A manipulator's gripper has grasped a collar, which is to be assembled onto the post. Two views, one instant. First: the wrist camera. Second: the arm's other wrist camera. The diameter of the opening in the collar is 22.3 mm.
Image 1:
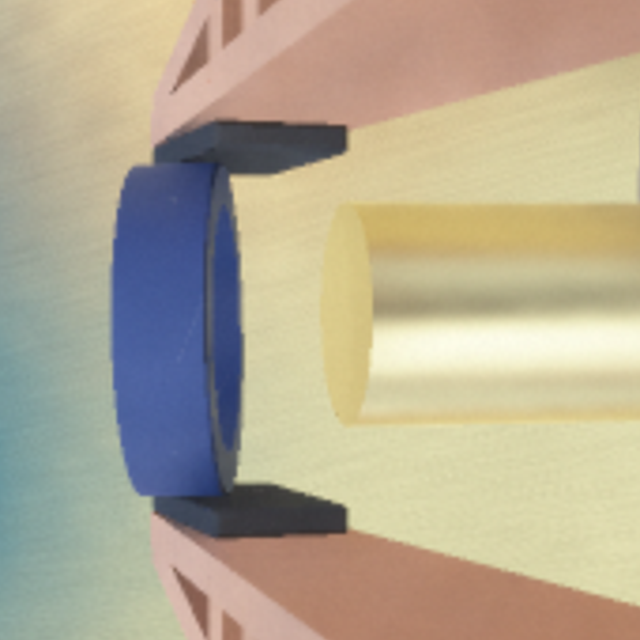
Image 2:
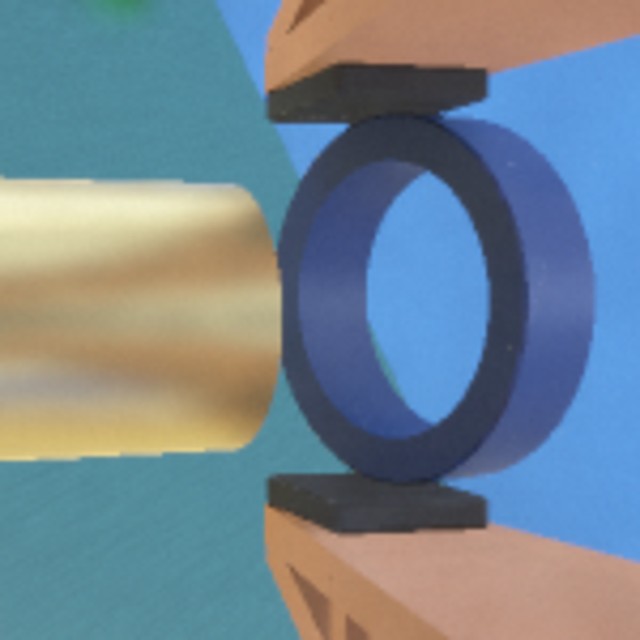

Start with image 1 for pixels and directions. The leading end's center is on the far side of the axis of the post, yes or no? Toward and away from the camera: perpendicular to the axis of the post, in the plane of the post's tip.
no
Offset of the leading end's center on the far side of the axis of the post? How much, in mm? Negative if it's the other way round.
-5
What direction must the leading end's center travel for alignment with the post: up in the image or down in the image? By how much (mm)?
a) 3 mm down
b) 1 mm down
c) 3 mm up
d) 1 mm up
d
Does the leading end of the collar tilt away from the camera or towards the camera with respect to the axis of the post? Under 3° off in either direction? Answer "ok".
towards
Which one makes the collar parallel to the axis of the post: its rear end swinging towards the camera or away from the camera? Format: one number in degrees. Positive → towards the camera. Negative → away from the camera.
15.2
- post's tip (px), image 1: x=344, y=314
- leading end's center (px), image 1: x=227, y=328
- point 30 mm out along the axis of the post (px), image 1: x=25, y=316
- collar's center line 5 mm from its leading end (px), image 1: x=172, y=329
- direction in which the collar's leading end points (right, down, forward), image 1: [0.99, -0.02, -0.13]
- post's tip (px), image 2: x=228, y=316
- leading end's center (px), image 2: x=387, y=299
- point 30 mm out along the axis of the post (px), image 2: x=545, y=312
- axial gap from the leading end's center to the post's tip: 12 mm
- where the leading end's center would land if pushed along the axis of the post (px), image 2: x=250, y=300
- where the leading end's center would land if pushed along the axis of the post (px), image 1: x=356, y=327
